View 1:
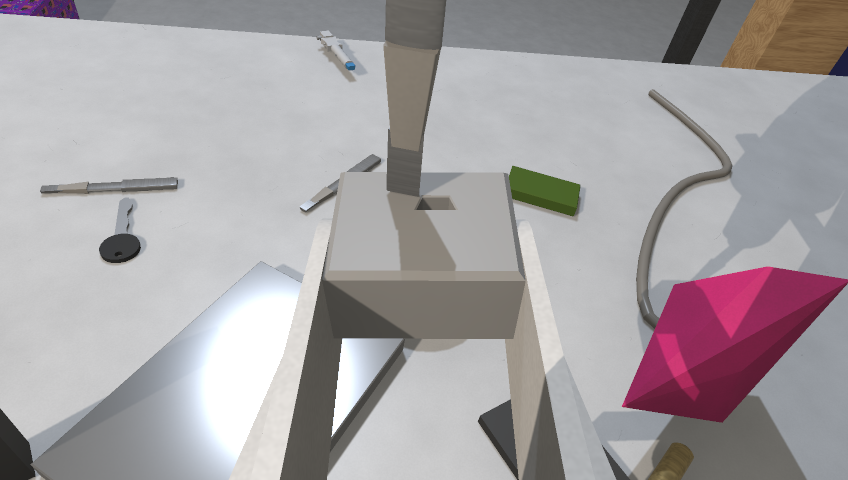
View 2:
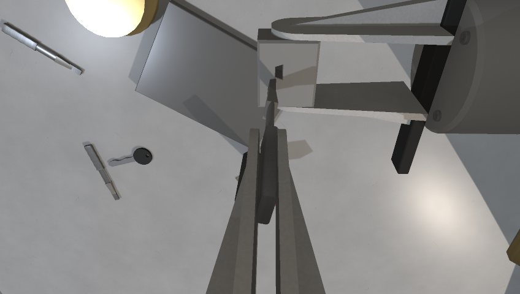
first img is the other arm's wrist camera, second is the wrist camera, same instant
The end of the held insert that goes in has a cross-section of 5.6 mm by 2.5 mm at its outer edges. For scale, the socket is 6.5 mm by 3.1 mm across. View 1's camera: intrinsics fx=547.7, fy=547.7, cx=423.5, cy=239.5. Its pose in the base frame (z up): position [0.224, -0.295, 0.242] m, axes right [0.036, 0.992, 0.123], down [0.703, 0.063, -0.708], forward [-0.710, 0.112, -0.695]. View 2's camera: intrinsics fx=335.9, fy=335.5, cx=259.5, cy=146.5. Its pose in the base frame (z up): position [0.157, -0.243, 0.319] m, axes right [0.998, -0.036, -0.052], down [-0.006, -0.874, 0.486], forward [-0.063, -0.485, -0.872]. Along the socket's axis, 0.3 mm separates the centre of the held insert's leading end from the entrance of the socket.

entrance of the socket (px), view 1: (435, 202)
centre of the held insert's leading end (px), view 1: (404, 189)
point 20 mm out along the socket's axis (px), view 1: (438, 95)
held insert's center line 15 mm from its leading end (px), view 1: (409, 111)
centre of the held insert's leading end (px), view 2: (271, 84)
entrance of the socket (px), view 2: (278, 72)
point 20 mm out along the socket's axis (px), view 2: (280, 94)
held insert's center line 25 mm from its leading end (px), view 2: (270, 110)
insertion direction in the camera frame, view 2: [0.03, -0.59, 0.81]
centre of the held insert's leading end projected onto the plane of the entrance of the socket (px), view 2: (271, 84)
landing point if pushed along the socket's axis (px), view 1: (404, 190)

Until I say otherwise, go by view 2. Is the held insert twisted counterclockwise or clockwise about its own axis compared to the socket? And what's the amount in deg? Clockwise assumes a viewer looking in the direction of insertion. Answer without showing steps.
12° clockwise

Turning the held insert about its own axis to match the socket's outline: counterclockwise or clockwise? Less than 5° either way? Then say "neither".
counterclockwise

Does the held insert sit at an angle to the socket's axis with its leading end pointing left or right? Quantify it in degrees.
1° right

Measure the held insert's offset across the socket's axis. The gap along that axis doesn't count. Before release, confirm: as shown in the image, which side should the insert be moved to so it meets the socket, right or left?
Right

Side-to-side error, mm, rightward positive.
-3.1 mm

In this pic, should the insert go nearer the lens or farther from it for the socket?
Nearer

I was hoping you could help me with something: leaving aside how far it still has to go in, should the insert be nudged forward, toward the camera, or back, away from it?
forward

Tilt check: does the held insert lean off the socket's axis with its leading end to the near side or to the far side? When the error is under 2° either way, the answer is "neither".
far side

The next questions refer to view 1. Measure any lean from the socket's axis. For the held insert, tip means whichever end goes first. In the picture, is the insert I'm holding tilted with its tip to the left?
Yes

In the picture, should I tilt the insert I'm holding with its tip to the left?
No
